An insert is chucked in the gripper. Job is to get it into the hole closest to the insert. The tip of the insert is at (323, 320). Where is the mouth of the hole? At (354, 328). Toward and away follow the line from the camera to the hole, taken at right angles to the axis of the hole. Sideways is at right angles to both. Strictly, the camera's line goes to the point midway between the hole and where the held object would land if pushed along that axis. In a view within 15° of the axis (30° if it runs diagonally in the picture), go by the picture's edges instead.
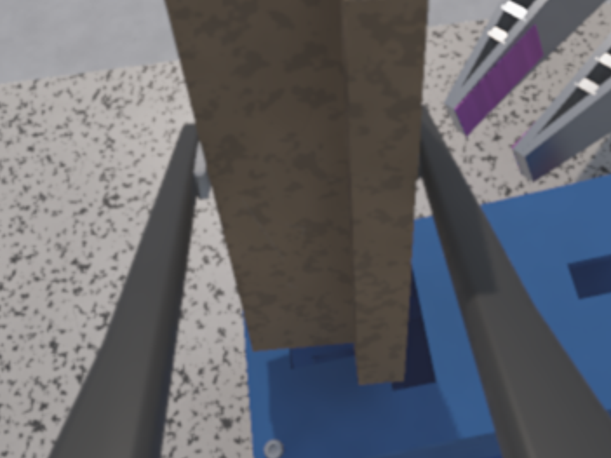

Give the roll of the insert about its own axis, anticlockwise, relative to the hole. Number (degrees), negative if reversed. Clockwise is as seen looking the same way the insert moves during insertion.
-2
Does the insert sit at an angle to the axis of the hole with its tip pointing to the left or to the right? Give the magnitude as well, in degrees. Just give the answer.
12 degrees left
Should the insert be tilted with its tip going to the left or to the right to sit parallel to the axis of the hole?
right
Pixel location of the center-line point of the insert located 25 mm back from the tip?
(318, 269)
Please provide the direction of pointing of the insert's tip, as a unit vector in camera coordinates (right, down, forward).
[0.05, 0.64, 0.77]
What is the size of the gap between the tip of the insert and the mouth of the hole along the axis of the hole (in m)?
0.0088
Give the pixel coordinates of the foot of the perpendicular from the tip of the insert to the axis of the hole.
(347, 315)
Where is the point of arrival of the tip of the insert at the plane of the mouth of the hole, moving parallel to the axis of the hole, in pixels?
(331, 333)
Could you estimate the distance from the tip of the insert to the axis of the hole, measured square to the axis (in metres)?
0.0061
